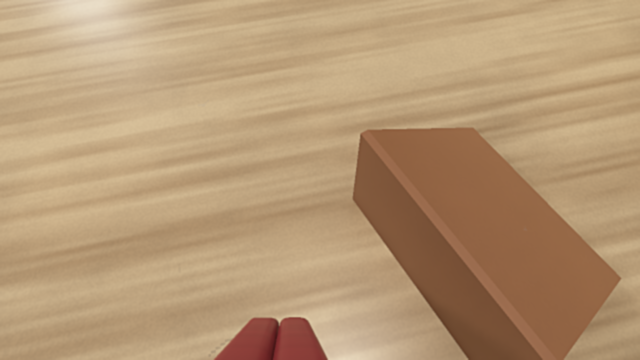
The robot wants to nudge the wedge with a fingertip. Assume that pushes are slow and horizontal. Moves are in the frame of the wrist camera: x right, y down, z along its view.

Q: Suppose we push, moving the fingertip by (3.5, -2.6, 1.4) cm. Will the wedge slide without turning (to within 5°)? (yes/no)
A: no

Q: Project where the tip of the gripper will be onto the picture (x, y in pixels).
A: (424, 206)
